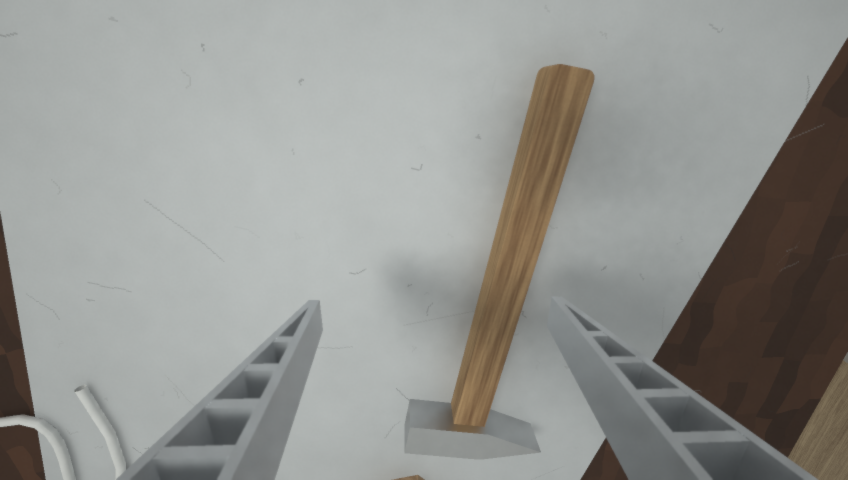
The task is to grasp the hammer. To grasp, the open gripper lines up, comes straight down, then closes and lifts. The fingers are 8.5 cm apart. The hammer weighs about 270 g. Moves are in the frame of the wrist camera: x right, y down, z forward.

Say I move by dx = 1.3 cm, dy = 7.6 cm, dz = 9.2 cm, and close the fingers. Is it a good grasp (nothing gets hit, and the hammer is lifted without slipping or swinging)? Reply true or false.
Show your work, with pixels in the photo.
Open fingertips: (384, 406) and (519, 403)
Their height above the table: 0.5 cm
Way in: clear.
The fingers overlap it by 1.7 cm from their tips.
Width at the pads: 4.9 cm
Once gripped, the pads press on it about 10° from head-on.
Weight: about 270 g
Center of mass: (465, 411), 1.0 cm horizontally from the middle of where it's gripped
The pads can hold that.
Answer: true

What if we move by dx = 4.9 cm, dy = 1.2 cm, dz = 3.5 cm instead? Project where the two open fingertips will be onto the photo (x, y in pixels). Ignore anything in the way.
(447, 324) and (626, 321)
